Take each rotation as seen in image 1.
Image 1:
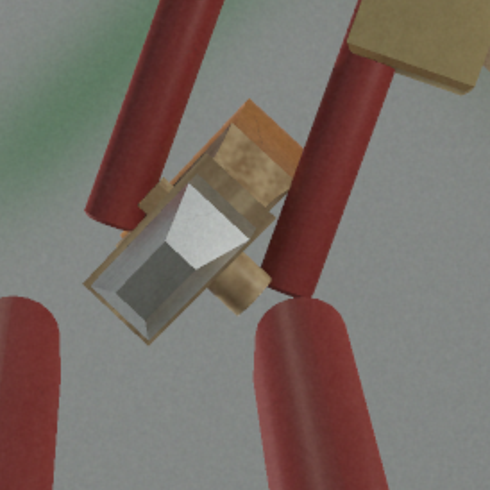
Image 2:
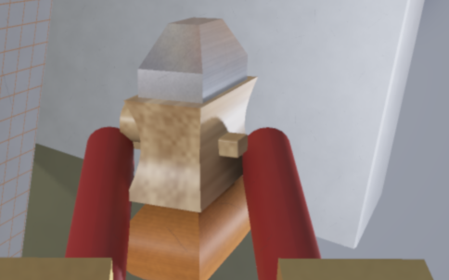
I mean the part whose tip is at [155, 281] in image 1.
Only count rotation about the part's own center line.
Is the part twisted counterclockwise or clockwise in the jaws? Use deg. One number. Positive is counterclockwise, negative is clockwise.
-24
